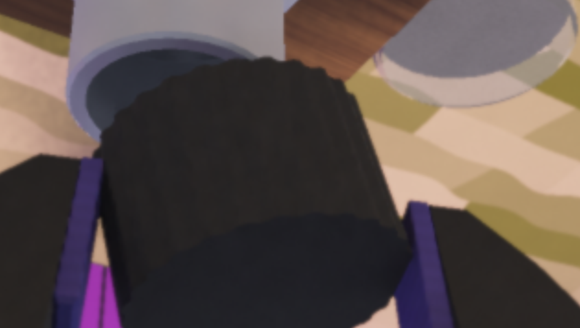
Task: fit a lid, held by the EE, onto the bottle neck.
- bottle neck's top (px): (176, 107)
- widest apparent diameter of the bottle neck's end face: 211 px
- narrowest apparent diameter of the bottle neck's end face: 126 px
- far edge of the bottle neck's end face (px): (177, 165)
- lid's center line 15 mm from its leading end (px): (261, 268)
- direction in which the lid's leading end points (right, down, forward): [-0.24, -0.83, 0.51]
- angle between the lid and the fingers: 22°
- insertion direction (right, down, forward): [-0.02, -0.87, 0.49]
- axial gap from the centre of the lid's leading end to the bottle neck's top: 6 mm
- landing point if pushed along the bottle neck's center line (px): (229, 110)
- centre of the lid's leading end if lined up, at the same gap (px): (174, 148)
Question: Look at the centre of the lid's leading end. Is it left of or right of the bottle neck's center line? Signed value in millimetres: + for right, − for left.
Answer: +6
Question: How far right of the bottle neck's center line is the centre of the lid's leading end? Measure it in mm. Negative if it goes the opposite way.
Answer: +6
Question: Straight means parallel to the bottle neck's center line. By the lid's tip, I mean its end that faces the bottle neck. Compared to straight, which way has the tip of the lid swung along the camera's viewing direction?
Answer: Away from the camera
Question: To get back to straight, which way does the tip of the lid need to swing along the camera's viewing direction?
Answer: Toward the camera
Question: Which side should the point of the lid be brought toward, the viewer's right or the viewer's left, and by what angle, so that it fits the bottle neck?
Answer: The viewer's right, 13°
